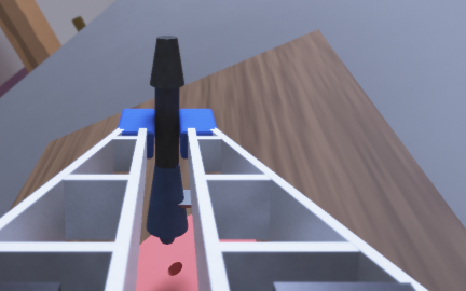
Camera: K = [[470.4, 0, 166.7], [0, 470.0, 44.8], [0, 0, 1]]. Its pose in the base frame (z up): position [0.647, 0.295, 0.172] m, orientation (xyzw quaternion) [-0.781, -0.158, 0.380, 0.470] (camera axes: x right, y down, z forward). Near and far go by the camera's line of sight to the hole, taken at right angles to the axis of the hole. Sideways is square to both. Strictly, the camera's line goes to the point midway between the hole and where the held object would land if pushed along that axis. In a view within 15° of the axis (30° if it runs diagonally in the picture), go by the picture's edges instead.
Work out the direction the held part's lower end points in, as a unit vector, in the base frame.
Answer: [-0.25, -0.39, -0.89]
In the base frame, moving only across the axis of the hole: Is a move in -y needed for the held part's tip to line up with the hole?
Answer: yes
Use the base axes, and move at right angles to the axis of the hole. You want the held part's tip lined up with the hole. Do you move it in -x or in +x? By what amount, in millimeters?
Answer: 1.4 mm -x
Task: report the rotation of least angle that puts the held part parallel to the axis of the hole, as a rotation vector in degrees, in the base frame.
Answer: [23, -15, 0]
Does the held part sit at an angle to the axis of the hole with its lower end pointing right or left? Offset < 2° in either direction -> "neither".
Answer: left
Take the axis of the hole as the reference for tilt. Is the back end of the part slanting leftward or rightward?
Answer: It slants rightward.
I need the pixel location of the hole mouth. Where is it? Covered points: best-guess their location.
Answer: x=175, y=268
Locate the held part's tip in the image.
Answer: x=167, y=240
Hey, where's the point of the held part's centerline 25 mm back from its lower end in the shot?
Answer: x=167, y=170
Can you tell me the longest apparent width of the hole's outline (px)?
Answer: 17
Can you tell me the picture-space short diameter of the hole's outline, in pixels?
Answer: 11
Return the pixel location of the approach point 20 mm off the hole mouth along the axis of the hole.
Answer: x=148, y=224
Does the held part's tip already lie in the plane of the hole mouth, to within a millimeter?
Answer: no
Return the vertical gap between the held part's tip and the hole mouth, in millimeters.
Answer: 11.0
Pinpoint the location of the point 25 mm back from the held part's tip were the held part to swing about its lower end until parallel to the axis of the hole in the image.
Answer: x=132, y=181
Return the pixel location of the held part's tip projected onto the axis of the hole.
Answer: x=160, y=244
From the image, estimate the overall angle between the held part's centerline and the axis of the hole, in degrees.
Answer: 27
